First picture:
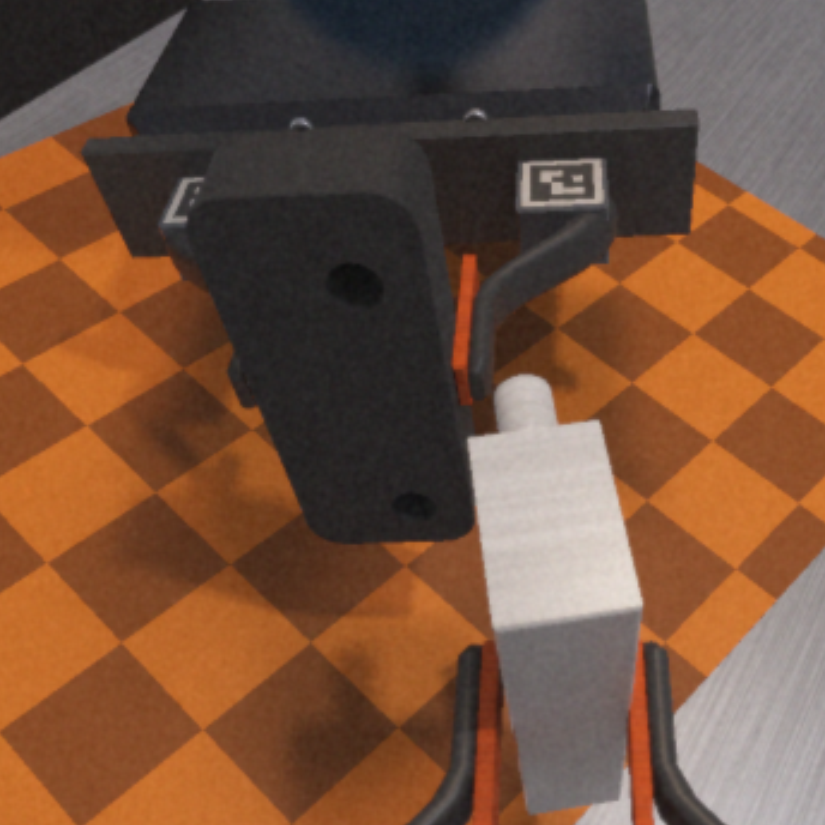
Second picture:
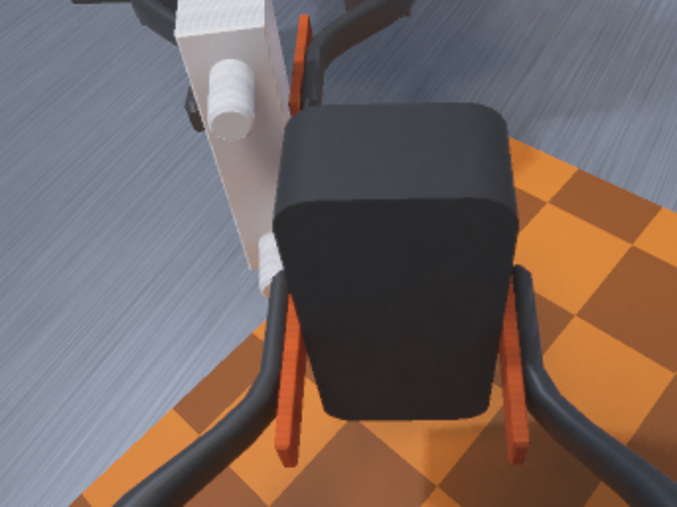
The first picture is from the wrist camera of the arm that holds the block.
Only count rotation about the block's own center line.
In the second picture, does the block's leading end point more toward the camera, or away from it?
toward

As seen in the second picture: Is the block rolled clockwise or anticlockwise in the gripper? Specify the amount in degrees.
0°

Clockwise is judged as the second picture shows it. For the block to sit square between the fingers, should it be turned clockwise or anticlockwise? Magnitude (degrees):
0°
